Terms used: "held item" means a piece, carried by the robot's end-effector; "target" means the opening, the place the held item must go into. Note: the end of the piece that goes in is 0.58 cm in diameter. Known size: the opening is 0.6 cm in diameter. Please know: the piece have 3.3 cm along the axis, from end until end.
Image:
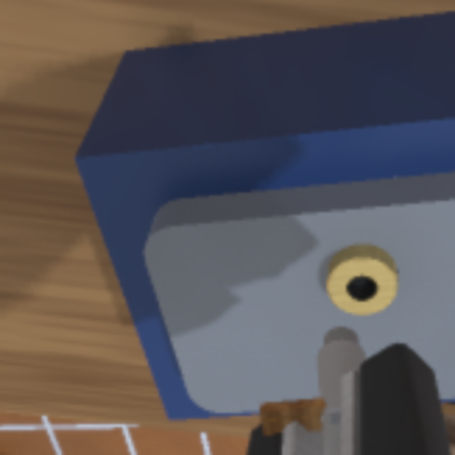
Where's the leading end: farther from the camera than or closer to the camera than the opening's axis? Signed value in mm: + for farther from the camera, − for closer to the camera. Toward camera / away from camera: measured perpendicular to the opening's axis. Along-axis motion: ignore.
-7.8
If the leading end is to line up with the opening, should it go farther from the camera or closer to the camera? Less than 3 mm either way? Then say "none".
Farther
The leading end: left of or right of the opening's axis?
Left
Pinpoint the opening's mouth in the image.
(362, 288)
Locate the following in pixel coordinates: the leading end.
(341, 339)
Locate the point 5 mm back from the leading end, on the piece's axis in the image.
(341, 359)
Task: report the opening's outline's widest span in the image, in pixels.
32
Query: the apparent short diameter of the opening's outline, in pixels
26
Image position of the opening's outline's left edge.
(346, 288)
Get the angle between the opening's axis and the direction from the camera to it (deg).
37
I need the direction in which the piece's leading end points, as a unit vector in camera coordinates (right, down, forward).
[0.01, -0.69, 0.72]
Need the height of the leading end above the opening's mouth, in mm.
24.2
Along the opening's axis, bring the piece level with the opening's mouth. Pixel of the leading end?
(343, 254)
